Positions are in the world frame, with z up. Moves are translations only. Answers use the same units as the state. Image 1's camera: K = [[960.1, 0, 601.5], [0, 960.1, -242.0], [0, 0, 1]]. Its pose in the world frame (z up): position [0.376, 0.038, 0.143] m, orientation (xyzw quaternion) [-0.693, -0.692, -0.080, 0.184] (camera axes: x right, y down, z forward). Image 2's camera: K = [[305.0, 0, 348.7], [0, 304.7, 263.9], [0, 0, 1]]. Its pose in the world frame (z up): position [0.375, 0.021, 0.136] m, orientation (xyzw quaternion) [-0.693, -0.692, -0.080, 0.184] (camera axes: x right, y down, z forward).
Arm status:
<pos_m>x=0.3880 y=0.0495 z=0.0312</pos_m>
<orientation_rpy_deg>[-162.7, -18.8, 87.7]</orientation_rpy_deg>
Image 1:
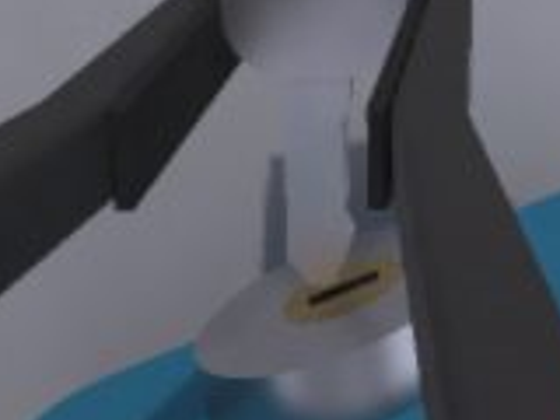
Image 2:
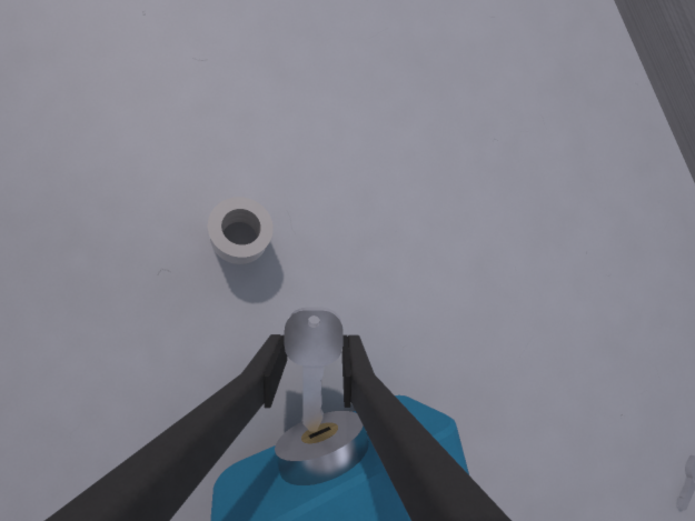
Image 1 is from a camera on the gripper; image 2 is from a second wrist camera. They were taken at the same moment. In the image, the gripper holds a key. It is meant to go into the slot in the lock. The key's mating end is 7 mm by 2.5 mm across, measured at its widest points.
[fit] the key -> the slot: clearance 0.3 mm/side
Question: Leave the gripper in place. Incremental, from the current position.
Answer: x=0.0000 y=0.0000 z=0.0000
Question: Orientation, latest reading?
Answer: [-162.7, -18.8, 87.7]
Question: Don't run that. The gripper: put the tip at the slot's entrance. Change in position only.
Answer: x=0.0012 y=0.0020 z=0.0005
